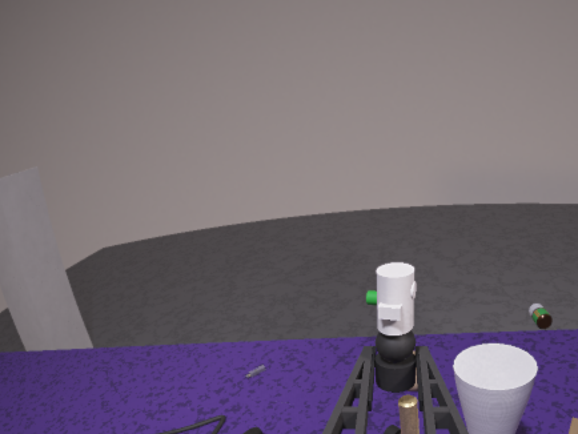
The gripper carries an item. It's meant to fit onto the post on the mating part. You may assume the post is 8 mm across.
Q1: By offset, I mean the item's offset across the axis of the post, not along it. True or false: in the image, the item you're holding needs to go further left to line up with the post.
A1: False
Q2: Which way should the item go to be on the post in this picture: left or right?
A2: right
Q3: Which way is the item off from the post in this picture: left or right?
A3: left
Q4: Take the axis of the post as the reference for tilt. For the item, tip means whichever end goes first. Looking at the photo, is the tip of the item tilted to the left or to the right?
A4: To the left.
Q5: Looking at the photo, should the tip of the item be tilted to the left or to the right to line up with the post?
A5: To the right.
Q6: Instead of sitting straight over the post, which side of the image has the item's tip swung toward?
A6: Left
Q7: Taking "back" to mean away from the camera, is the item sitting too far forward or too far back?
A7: too far back
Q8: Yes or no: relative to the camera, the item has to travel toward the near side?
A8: Yes
